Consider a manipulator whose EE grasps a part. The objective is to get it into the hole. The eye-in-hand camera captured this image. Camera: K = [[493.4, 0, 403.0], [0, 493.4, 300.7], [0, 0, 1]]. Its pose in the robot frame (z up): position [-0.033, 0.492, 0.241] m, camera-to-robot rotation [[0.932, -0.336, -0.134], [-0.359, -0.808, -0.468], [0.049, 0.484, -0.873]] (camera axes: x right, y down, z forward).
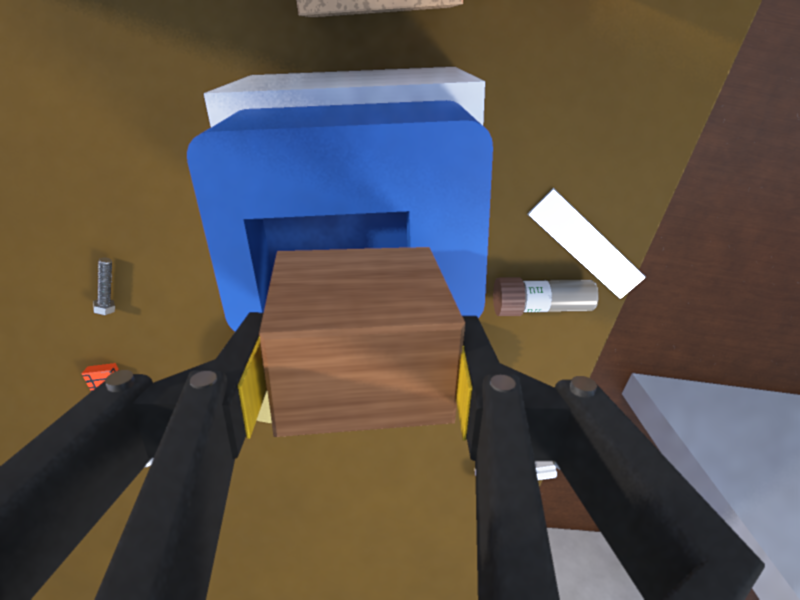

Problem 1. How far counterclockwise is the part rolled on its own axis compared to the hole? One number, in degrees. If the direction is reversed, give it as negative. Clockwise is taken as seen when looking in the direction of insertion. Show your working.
Across its leading end, its midline runs from (285, 294) to (423, 289)
Matched to the hole, that would run from (286, 298) to (423, 285)
So it's rolled about 3° clockwise
Answer: -3

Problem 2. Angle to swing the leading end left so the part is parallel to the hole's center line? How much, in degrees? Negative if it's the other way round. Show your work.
Leading end at (355, 291)
30 mm back along its center line: (362, 351)
If it were straight, that would be at (351, 352)
The difference has a component of 11.1 px right
At about 4.31 px/mm, that's 11.1 / 4.31 = 2.6 mm
Its back end leans asin(2.6 / 30) = 5° that way, so its leading end points left
Answer: -5

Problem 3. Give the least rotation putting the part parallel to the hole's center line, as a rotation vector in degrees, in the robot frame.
[-2, -5, 0]

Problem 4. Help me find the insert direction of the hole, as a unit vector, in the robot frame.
[0.00, 0.00, -1.00]

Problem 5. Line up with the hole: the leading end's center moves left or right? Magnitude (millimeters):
left, 7.4 mm

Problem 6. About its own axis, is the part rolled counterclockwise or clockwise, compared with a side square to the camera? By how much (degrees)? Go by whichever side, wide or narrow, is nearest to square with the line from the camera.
clockwise, 4°
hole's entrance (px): (332, 267)
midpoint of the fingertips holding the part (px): (364, 337)
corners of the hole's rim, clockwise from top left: (243, 219), (409, 211), (412, 311), (263, 319)
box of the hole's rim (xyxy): [243, 211, 412, 319]
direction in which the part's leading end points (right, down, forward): [-0.14, -0.48, 0.87]
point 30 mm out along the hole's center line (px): (323, 320)
